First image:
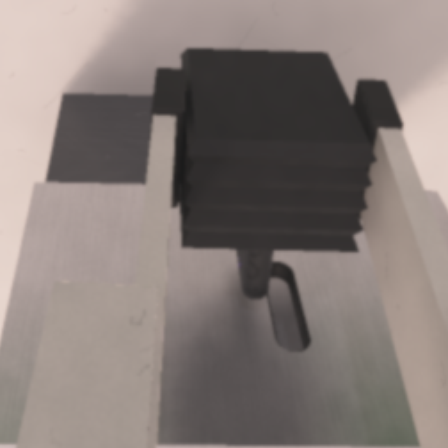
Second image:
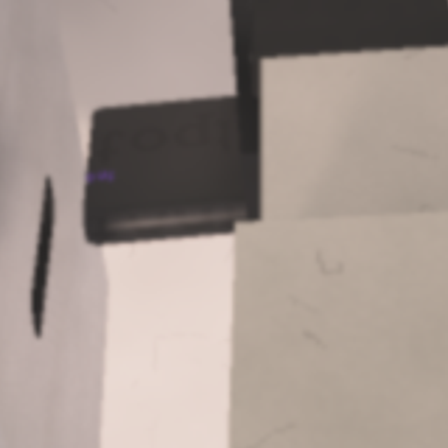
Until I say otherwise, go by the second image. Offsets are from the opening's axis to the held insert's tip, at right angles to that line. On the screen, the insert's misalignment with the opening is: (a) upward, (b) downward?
(a) upward

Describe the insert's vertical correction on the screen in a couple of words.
Move it down

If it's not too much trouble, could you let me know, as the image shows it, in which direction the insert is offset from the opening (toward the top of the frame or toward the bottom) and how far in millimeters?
Toward the top of the frame, 9.6 mm
